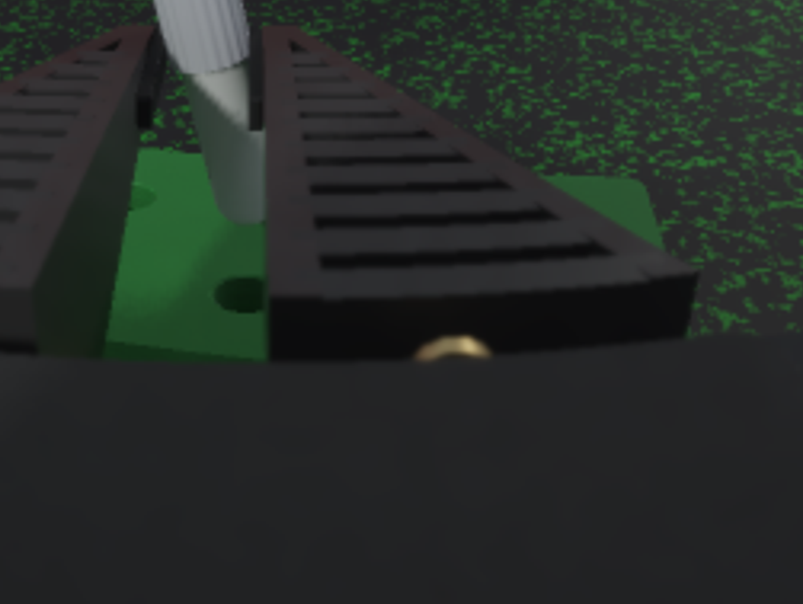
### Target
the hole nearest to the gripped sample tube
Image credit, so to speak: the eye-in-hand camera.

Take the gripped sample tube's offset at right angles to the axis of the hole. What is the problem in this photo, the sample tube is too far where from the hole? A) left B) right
B
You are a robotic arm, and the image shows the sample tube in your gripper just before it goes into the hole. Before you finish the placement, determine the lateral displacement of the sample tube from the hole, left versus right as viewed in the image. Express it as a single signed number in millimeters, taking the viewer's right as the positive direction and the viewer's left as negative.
+0.9 mm
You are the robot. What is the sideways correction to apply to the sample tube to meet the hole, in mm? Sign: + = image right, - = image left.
-0.9 mm
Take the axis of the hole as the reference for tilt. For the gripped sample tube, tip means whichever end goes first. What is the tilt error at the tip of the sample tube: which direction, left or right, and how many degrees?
Right, 12°
